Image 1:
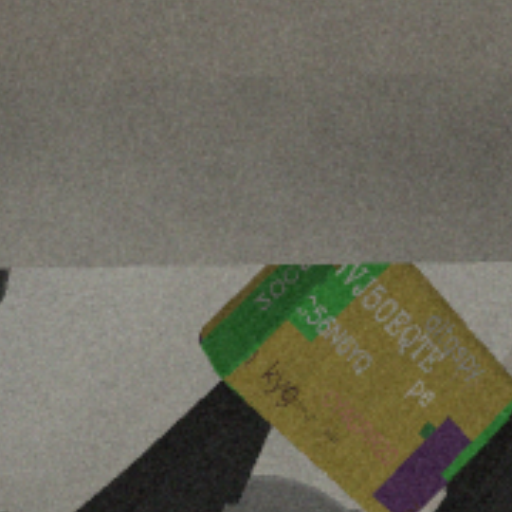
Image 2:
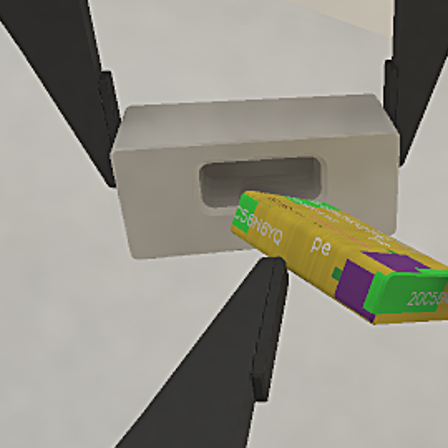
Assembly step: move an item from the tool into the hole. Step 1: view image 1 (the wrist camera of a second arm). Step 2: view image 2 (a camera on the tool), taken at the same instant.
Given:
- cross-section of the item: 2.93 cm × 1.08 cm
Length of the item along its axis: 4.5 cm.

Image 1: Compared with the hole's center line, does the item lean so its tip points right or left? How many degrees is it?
Left, 33 deg

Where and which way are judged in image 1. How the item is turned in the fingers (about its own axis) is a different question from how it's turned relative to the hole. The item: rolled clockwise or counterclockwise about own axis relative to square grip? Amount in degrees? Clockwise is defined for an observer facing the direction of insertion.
Clockwise, 27 deg

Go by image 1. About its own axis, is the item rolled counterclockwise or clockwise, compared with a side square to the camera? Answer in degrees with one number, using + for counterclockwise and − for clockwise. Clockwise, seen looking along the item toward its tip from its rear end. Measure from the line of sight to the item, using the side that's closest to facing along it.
5

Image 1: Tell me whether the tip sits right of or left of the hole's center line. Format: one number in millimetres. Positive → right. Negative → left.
3.9

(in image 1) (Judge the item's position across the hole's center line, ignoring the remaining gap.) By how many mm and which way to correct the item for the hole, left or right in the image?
3.9 mm left

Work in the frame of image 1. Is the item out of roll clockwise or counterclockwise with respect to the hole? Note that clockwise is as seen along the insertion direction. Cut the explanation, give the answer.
Clockwise
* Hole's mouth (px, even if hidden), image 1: (255, 186)
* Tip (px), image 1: (284, 279)
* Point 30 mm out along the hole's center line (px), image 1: (257, 335)
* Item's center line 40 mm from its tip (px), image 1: (427, 427)
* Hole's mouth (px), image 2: (262, 185)
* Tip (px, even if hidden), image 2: (282, 217)
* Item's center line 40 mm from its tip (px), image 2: (403, 287)
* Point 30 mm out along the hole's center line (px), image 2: (269, 246)
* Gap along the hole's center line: 17.9 mm
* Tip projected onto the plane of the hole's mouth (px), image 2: (277, 183)
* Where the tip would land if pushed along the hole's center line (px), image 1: (285, 187)
